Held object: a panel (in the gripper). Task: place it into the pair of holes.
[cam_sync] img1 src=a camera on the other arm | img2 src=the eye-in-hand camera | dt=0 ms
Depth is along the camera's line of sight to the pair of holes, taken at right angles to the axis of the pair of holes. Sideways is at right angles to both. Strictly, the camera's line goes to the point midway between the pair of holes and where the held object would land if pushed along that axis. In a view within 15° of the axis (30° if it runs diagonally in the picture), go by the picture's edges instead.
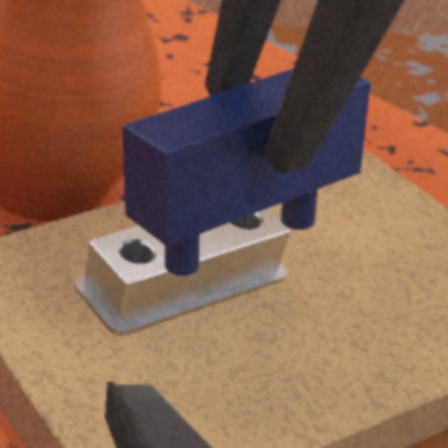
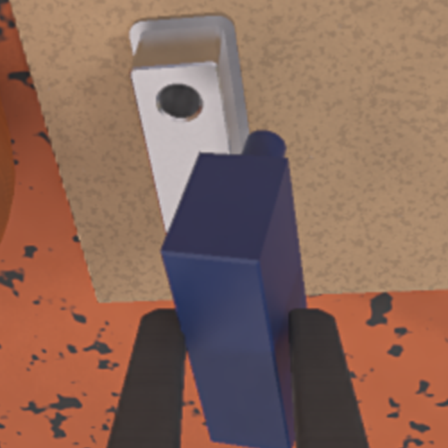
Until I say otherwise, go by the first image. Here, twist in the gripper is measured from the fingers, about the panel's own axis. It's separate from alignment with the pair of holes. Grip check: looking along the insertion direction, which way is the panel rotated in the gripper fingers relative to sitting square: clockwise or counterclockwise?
Counterclockwise
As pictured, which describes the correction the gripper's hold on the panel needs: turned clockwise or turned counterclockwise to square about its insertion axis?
It needs to be turned clockwise.
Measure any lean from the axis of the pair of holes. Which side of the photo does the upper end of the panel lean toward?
The left.
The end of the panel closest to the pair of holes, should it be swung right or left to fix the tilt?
It should be swung left.
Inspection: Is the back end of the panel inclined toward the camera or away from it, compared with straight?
The back end is inclined 4° away from the camera.
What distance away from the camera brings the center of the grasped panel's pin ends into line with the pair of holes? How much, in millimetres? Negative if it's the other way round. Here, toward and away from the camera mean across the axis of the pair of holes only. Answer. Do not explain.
12
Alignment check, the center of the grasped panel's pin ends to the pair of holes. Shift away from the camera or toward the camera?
Away
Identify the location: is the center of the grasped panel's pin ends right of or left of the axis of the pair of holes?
Right
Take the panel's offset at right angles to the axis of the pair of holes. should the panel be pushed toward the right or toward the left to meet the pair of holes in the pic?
toward the left
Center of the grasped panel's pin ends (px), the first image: [240, 245]
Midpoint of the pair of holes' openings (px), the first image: [191, 234]
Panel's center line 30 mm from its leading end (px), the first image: [246, 116]
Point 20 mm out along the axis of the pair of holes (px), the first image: [209, 163]
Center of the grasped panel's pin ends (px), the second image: [275, 205]
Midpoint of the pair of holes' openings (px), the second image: [191, 168]
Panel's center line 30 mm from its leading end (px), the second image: [236, 346]
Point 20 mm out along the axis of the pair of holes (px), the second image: [179, 242]
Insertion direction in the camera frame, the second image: [0.06, -0.56, 0.83]
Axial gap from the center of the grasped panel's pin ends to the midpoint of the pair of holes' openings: 10 mm
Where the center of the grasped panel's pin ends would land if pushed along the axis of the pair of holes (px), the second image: [277, 170]
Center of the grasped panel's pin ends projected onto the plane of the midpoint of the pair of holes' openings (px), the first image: [230, 280]
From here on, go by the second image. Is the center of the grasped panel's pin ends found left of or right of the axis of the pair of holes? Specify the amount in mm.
Right, 16 mm
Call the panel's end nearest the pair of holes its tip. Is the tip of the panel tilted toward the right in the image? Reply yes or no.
yes
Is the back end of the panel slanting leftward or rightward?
It slants leftward.
